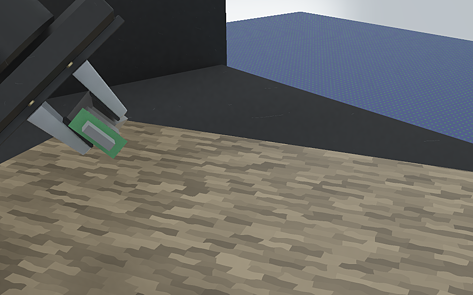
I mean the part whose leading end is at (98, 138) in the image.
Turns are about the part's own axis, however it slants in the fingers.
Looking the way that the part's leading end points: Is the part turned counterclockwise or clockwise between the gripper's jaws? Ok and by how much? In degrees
5.9° clockwise
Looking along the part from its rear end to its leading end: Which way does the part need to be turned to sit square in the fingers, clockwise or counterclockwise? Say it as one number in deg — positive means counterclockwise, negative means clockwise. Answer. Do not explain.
5.9
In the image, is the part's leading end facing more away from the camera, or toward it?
toward
